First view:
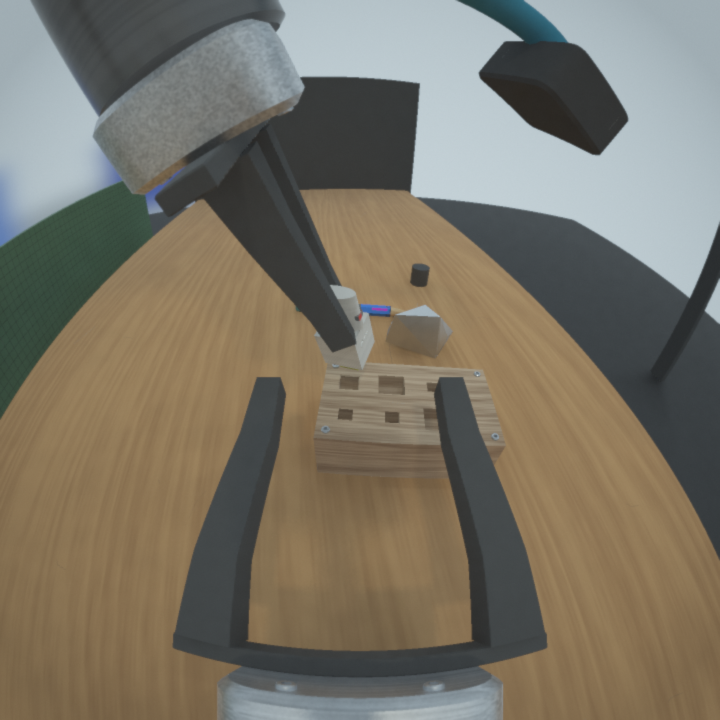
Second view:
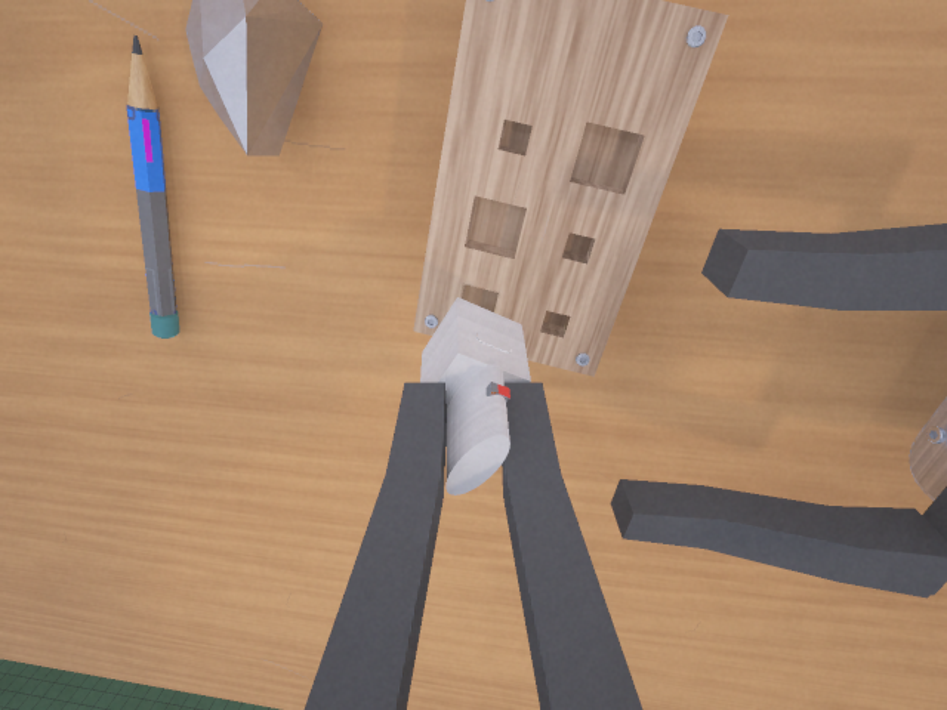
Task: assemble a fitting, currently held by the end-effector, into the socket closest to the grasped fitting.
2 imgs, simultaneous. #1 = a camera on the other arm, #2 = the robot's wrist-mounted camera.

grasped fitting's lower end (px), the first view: (353, 361)
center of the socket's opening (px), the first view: (349, 382)
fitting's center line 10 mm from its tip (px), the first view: (349, 350)
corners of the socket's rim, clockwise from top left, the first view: (340, 375), (358, 376), (357, 389), (338, 388)
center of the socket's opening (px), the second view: (477, 305)
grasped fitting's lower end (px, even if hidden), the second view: (470, 319)
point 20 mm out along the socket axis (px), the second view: (467, 331)
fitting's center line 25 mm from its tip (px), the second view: (472, 380)
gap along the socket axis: 15.9 mm
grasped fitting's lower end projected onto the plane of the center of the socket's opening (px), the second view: (478, 299)
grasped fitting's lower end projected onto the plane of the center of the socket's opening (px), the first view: (352, 382)
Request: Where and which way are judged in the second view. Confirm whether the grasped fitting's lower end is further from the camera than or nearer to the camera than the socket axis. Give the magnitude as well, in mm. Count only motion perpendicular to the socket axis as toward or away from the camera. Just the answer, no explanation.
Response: 1.9 mm nearer
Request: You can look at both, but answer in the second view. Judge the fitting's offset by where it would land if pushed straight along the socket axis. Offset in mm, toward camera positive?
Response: 1.9 mm
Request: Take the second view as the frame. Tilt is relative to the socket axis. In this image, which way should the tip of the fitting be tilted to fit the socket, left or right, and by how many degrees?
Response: Right, 14 degrees
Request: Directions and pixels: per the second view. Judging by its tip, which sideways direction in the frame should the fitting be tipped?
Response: Right
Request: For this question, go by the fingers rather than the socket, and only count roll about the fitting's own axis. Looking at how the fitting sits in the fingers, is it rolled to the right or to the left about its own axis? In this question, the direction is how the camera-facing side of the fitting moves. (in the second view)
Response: right
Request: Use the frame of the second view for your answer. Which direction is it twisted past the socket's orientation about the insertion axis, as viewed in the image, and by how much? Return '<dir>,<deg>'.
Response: clockwise,18
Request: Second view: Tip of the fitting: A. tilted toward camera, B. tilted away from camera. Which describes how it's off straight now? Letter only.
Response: A
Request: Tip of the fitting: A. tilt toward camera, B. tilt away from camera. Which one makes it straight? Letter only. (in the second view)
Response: B
